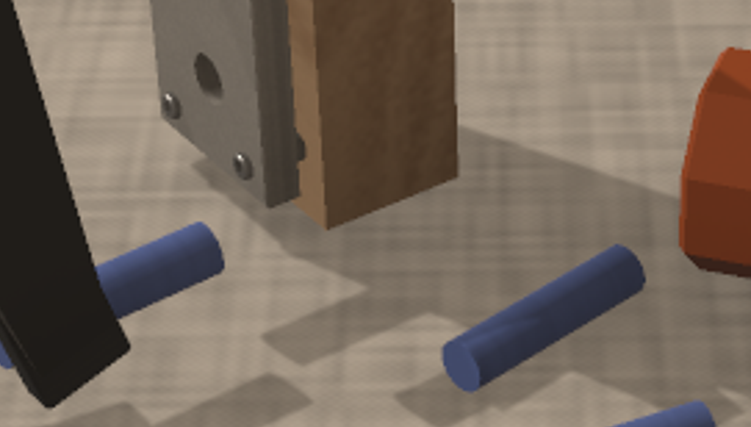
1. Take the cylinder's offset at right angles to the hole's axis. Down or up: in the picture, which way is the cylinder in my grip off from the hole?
down

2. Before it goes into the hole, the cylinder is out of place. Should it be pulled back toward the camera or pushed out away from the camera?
Pushed out

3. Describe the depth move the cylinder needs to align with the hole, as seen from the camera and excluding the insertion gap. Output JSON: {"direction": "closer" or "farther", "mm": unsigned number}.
{"direction": "farther", "mm": 25.0}
